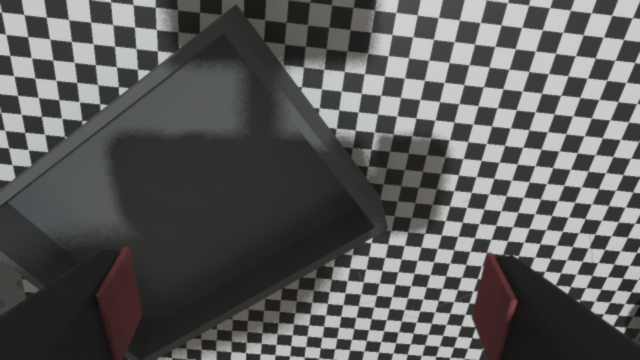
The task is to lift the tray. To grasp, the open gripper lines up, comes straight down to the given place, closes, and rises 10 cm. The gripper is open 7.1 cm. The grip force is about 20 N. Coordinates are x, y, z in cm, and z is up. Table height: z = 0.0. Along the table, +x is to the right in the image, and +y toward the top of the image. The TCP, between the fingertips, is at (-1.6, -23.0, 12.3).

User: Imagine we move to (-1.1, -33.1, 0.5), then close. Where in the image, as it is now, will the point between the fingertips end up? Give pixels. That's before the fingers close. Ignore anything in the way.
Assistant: (323, 282)

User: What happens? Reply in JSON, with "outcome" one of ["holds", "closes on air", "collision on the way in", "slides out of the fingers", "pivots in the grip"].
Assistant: {"outcome": "collision on the way in"}
